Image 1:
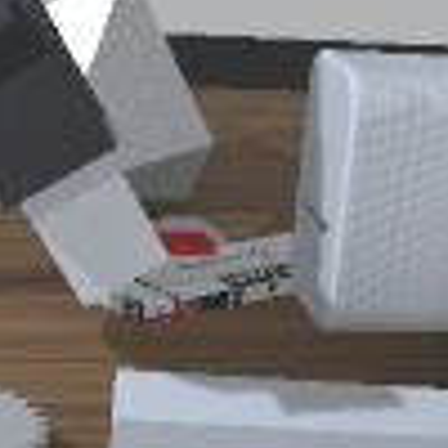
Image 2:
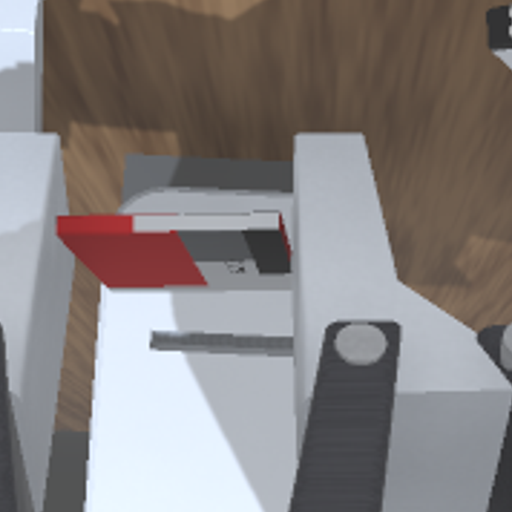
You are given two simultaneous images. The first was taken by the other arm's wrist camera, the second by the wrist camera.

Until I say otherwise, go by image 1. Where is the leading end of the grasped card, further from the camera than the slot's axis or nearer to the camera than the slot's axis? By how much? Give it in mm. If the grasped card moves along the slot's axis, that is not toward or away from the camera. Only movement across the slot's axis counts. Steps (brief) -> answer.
Leading end at (216, 235), slot at (314, 215)
Gap along the axis ≈ 23.3 mm
Pushed straight in, it lands at (317, 237)
Its miss has a component of 3.1 px nearer to the camera
Scale that way ≈ 1.15 px/mm
Offset = 3.1 / 1.15 = 2.7 mm
Answer: nearer, 2.7 mm
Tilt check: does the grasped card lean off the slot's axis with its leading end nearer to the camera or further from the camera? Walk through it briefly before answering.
If it were straight, the grasped card would be seen about 79° from end-on
It's seen about 74° from end-on
Its back end leans 79 - 74 = 5° nearer to the camera, so its leading end points further from the camera
Answer: further
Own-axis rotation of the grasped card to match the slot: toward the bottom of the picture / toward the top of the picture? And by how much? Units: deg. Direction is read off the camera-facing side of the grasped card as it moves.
down, 3 deg
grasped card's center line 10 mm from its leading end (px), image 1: (173, 236)
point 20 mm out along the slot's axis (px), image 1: (229, 212)
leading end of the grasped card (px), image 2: (204, 283)
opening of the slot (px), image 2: (236, 344)
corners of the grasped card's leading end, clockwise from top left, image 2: (111, 276), (298, 274), (298, 290), (111, 292)
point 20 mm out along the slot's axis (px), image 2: (235, 321)
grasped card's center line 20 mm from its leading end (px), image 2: (182, 248)
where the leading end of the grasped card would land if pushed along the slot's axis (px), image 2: (209, 314)
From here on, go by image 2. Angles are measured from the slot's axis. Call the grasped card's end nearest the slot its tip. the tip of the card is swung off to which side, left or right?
right
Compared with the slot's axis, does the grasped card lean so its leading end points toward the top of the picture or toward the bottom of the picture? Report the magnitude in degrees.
0 deg
